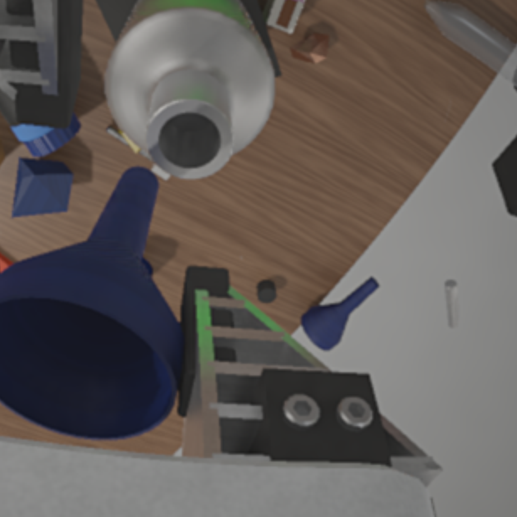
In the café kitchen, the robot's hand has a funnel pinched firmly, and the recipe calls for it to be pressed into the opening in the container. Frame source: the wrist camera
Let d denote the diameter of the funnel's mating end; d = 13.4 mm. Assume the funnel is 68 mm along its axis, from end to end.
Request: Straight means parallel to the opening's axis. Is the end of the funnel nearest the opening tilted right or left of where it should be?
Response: right

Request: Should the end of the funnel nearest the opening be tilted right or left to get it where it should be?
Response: left

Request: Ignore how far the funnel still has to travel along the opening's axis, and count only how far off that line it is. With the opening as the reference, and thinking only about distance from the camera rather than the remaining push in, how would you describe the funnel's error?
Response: Further from the camera than the target

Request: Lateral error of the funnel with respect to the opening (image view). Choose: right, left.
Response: Left

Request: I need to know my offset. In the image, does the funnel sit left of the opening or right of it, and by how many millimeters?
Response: Left of it, 12 mm

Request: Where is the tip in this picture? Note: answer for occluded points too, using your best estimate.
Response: (139, 183)

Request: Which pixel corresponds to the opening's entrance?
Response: (189, 141)

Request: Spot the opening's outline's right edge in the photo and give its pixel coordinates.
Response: (220, 145)

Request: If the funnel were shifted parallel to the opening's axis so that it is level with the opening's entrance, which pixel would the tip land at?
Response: (139, 182)

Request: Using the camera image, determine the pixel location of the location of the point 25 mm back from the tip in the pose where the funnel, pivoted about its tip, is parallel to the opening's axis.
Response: (129, 237)

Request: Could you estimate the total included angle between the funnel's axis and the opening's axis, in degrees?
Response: 6
